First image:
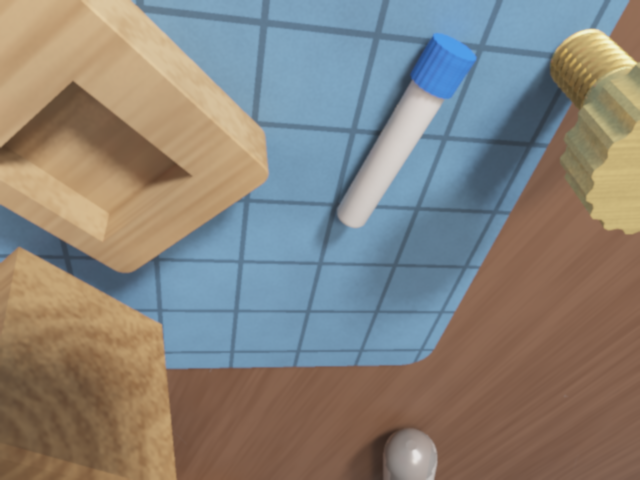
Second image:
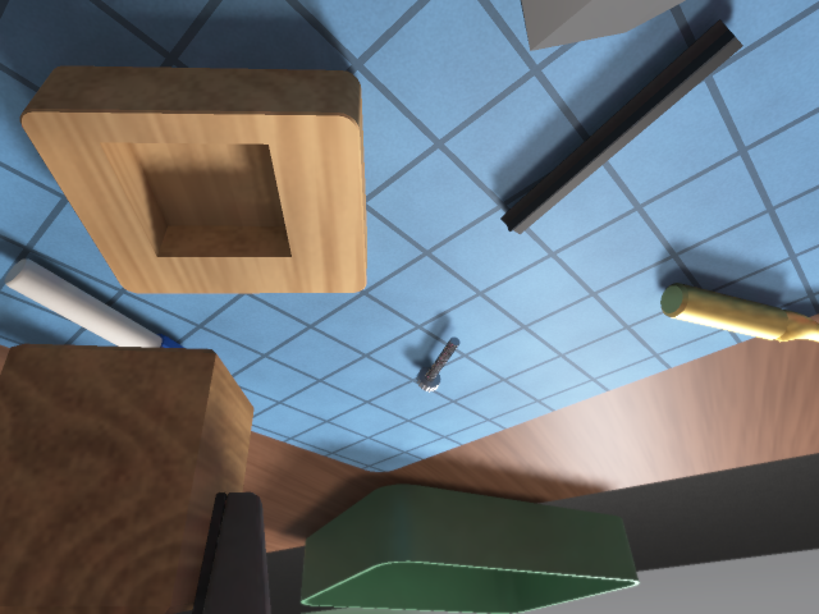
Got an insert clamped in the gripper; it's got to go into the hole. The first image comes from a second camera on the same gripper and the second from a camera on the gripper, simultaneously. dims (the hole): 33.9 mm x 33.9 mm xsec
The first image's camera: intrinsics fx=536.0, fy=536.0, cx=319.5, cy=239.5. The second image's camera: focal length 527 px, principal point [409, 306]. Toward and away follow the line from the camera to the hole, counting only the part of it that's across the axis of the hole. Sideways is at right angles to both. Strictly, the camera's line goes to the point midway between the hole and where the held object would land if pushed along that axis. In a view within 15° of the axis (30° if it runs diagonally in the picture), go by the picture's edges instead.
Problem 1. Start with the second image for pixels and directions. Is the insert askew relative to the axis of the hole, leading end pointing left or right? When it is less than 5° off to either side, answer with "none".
none
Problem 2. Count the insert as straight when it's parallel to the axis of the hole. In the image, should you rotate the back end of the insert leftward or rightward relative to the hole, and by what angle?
Leftward, 3°
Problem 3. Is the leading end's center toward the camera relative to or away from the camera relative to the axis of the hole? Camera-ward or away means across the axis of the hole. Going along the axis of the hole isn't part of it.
toward
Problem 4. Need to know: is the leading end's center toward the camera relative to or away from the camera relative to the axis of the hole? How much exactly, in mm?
1.2 mm toward
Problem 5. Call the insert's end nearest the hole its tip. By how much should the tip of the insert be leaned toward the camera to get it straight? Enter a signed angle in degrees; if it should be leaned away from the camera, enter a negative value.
-10°
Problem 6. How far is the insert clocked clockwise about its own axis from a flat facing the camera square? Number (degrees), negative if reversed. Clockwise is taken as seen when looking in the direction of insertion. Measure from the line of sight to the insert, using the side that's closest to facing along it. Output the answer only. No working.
-23
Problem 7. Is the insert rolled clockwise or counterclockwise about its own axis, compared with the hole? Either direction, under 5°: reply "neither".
neither
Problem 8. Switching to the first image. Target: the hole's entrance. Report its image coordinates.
[89, 171]
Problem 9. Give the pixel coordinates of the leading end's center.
[40, 332]
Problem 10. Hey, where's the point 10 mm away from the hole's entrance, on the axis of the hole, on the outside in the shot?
[82, 199]
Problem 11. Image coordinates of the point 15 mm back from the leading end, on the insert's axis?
[31, 402]
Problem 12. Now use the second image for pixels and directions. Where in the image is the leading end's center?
[152, 376]
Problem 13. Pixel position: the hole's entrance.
[206, 206]
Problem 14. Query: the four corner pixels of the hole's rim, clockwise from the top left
[99, 142], [268, 144], [291, 256], [157, 256]
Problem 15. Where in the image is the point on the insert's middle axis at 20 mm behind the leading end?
[124, 496]
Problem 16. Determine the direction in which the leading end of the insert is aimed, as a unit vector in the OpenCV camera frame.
[0.00, -0.89, 0.45]
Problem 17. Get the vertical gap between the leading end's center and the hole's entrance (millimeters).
45.6
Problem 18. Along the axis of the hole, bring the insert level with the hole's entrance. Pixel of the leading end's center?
[205, 201]
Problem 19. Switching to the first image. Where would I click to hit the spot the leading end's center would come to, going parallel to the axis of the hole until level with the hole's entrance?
[86, 174]
